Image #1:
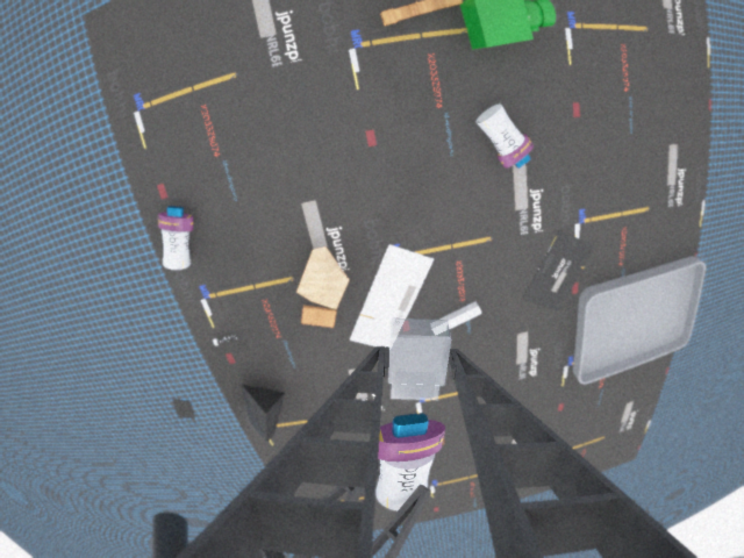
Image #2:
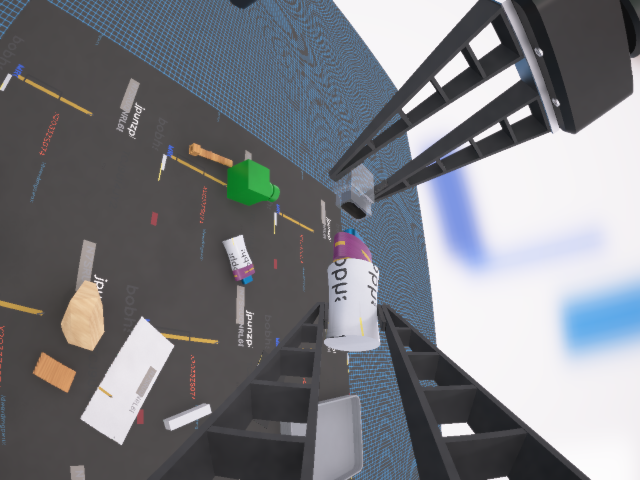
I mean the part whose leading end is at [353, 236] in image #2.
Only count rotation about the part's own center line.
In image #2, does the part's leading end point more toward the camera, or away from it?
Away
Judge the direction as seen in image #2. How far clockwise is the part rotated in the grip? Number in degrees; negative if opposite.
-28
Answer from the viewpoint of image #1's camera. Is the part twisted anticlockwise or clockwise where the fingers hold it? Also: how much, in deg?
28° clockwise
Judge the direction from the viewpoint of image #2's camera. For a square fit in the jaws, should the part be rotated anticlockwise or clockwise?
Clockwise
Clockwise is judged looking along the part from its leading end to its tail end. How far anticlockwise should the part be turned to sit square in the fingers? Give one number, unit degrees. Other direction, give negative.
28
